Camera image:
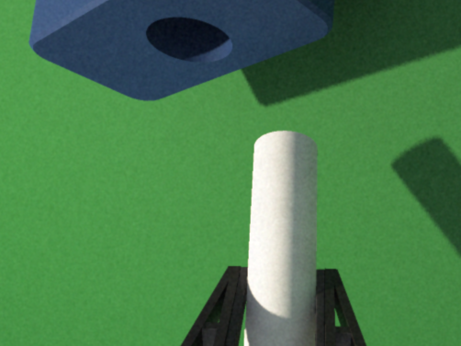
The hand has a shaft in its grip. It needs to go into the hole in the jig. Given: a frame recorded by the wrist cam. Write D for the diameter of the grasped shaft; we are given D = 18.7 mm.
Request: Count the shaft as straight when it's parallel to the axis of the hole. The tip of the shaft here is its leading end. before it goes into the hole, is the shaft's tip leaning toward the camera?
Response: no
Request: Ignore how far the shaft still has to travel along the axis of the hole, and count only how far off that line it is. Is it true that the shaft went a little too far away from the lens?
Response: Yes
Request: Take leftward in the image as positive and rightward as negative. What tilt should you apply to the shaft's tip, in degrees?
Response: -2°
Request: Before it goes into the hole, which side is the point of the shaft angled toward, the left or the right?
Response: It's angled toward the left.
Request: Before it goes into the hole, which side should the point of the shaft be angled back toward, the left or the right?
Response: It should be angled back toward the right.
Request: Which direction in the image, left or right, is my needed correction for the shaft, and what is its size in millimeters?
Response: Left, 30 mm
